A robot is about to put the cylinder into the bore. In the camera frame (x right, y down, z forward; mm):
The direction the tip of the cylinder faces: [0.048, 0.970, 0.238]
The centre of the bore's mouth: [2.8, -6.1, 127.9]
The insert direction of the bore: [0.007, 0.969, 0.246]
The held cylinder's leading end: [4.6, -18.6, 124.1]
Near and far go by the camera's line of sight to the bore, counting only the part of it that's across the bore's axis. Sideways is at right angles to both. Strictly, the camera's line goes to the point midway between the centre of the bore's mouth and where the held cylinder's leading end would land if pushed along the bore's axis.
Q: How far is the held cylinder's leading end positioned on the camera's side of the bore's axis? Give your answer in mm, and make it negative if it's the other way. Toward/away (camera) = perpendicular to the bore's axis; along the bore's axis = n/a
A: 1
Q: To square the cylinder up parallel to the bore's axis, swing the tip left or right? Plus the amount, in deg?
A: 2° left
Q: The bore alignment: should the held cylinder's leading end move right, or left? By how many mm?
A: 2 mm left
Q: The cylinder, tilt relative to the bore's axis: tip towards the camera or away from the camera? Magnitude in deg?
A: 0°
